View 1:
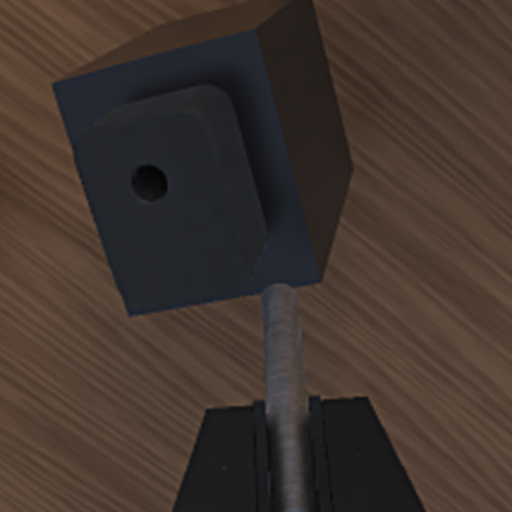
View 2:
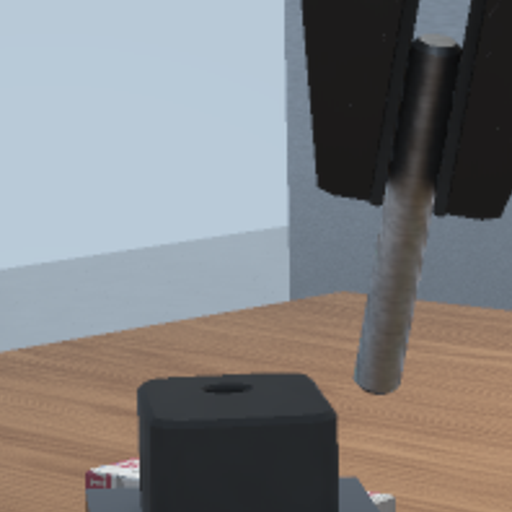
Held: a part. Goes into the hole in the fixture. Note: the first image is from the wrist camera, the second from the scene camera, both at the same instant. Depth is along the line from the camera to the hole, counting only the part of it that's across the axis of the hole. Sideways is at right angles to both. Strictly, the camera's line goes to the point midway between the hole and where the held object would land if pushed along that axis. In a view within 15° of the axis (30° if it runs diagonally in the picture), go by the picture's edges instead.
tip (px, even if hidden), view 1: (278, 294)
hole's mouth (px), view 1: (148, 184)
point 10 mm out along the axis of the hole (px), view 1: (133, 201)
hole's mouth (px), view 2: (226, 388)
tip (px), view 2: (375, 386)
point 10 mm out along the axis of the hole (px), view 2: (225, 326)
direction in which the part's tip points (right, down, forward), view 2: [-0.10, 0.86, 0.51]
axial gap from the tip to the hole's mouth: 4 mm
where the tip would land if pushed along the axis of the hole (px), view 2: (376, 412)
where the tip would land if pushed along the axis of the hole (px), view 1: (281, 286)
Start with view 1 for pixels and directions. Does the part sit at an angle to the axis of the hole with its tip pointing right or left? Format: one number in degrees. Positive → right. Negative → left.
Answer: -18
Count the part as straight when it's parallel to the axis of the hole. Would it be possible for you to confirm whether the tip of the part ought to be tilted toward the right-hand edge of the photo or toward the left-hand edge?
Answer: It ought to be tilted toward the right-hand edge.
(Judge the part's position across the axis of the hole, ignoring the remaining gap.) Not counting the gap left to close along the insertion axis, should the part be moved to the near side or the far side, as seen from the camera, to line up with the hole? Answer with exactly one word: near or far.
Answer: near
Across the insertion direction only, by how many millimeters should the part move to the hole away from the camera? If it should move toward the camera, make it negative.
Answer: -4 mm
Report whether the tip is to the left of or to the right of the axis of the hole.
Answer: right
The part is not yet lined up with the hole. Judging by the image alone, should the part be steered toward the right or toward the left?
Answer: Toward the left
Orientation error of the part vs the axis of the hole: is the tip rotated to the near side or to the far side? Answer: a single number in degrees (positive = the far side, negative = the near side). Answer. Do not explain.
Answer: -7
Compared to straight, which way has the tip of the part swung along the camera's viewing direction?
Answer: Toward the camera
